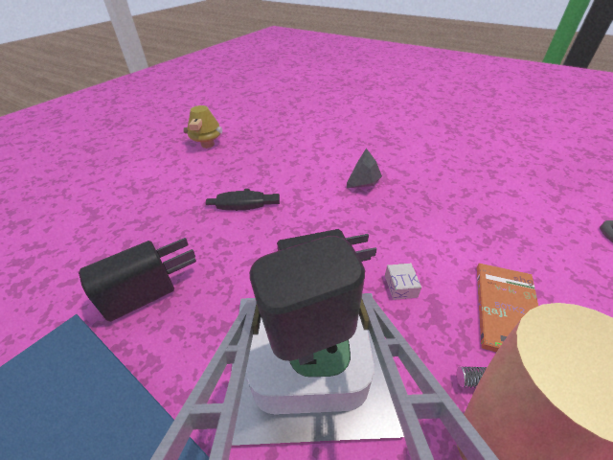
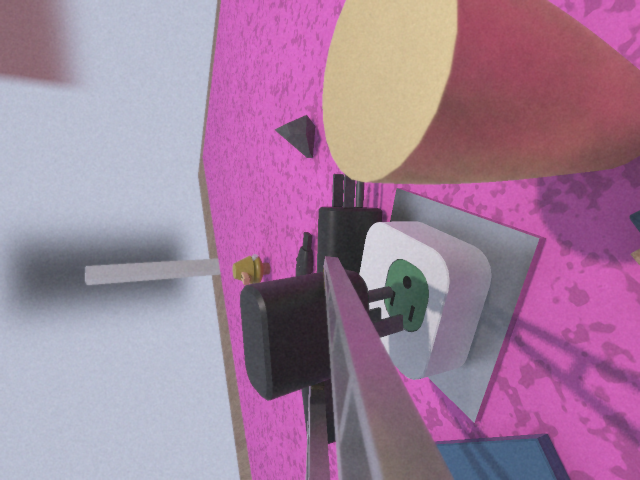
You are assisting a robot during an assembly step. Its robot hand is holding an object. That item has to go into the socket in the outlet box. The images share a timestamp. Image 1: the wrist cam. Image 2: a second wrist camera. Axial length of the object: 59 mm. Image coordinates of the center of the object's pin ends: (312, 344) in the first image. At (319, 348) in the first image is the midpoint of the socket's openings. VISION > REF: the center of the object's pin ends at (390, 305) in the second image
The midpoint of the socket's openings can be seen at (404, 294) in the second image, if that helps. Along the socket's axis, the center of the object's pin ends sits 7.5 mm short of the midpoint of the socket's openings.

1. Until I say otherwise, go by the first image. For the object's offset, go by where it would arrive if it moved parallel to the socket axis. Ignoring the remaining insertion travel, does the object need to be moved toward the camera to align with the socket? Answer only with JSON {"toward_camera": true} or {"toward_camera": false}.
{"toward_camera": false}
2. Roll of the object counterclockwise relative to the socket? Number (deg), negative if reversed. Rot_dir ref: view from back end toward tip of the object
+17
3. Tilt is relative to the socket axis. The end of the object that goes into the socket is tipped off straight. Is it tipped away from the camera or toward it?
away
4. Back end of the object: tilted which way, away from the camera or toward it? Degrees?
Toward the camera, 5°
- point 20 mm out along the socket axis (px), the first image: (319, 325)
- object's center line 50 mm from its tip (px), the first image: (307, 284)
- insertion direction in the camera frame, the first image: [0.02, 0.73, 0.68]
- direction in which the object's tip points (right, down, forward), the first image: [0.04, 0.66, 0.75]
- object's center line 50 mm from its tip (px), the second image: (278, 335)
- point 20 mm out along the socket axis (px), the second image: (364, 300)
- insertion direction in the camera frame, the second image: [0.90, -0.04, 0.44]
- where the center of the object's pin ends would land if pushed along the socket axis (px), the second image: (405, 303)
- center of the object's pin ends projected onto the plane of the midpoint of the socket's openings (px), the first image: (312, 352)
